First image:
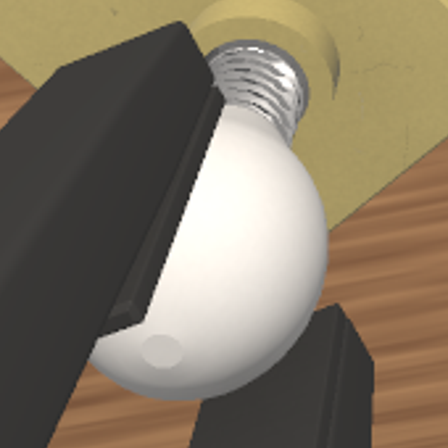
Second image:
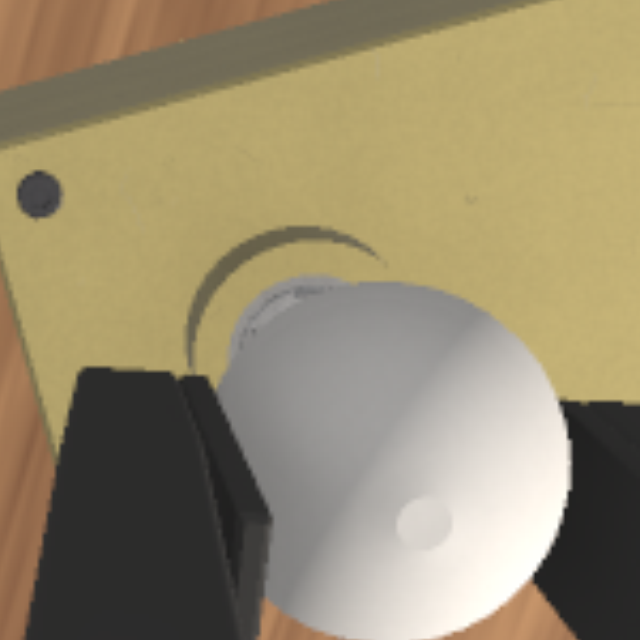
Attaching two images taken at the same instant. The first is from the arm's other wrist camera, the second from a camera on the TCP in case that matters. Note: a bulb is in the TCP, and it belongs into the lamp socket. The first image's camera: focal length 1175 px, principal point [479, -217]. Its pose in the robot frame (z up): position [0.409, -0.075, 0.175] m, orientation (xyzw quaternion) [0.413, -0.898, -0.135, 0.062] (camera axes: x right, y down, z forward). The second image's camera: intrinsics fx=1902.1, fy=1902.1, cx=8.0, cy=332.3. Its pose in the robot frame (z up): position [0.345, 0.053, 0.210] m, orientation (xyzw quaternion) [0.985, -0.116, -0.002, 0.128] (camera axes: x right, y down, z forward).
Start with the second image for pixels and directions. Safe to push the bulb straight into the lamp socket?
Yes. It's lined up and straight, so push it straight in.
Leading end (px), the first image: [250, 91]
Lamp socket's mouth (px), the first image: [250, 91]
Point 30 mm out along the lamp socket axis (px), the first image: [197, 247]
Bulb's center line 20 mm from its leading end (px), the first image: [217, 188]
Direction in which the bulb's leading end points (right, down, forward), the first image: [0.00, -0.29, 0.96]
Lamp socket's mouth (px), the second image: [310, 354]
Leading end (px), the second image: [310, 355]
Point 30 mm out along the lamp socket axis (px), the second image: [380, 458]
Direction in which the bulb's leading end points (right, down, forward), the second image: [-0.02, -0.25, 0.97]
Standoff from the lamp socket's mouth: 0.0001 m
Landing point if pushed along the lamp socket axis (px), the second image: [310, 354]
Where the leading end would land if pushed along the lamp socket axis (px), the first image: [250, 91]
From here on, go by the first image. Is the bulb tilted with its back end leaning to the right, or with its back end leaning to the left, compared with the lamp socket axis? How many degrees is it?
0 degrees
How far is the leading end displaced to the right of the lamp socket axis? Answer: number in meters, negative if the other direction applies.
0.0000
